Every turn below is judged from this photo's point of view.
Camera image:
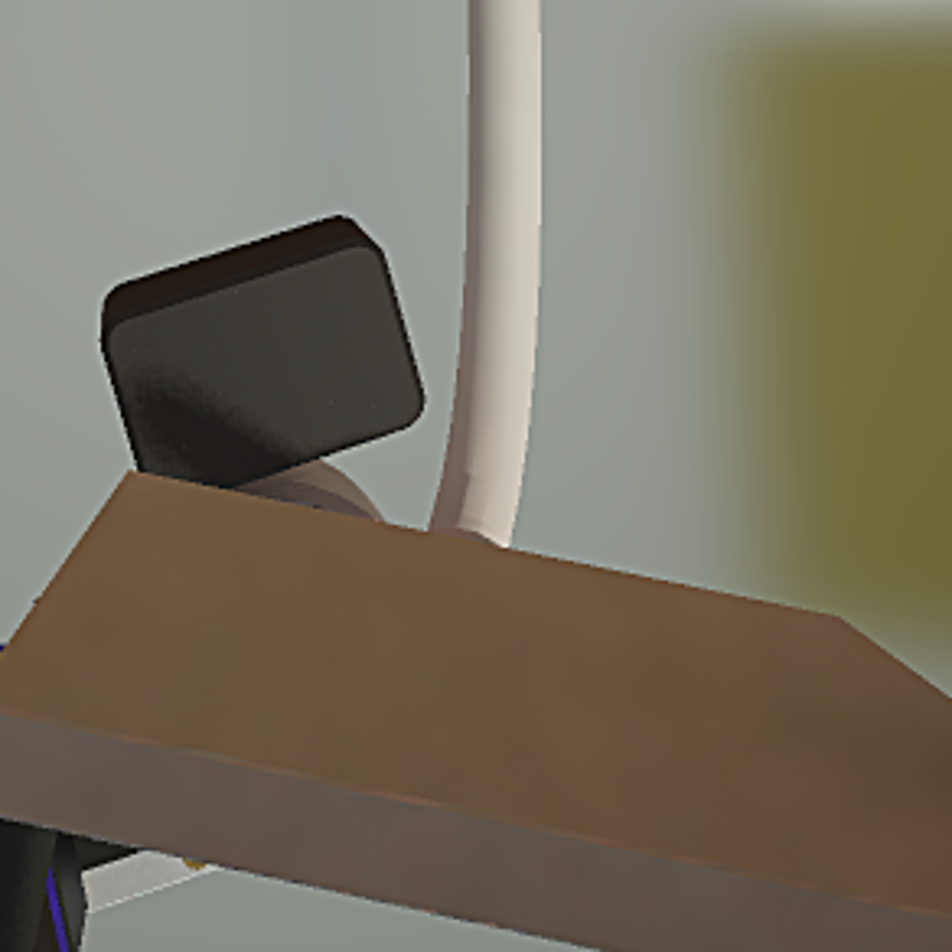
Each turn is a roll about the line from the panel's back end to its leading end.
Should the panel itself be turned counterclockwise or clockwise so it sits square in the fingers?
counterclockwise
